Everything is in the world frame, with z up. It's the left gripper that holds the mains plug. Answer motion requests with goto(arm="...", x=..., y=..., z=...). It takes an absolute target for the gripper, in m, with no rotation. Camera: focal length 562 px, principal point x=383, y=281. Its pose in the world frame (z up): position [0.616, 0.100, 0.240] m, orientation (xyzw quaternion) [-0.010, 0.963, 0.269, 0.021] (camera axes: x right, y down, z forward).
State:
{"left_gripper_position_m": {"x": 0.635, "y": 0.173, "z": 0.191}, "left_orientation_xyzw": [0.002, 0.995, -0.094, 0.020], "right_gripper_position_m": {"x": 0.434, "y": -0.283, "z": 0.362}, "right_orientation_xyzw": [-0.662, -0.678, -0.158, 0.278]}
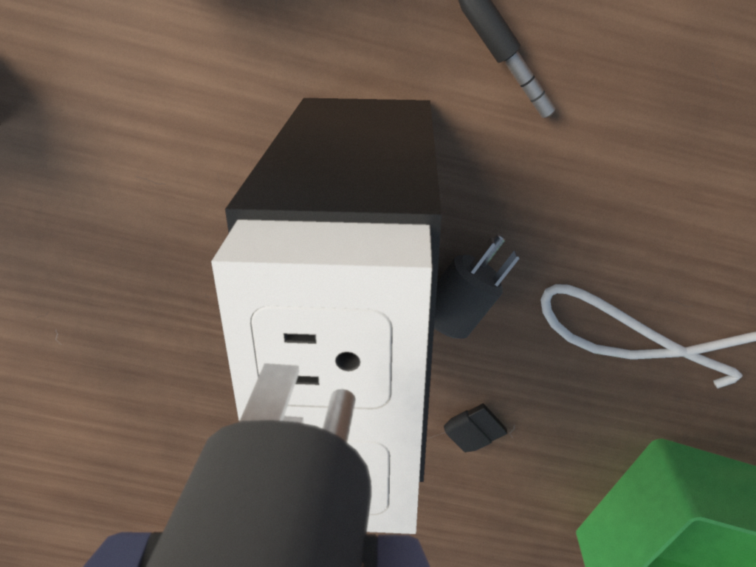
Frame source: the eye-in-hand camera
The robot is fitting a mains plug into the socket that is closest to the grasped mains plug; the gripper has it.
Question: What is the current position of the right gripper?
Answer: {"x": 0.434, "y": -0.283, "z": 0.362}

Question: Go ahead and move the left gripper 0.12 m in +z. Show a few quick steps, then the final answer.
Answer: Now at {"x": 0.635, "y": 0.173, "z": 0.191}
Move by {"x": 0.000, "y": 0.000, "z": 0.120}
x: 0.635 + 0.000 = 0.635
y: 0.173 + 0.000 = 0.173
z: 0.191 + 0.120 = 0.311
Answer: goto(arm="left", x=0.635, y=0.173, z=0.311)

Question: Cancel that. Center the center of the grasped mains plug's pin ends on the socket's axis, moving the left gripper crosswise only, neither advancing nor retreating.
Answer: goto(arm="left", x=0.637, y=0.186, z=0.191)
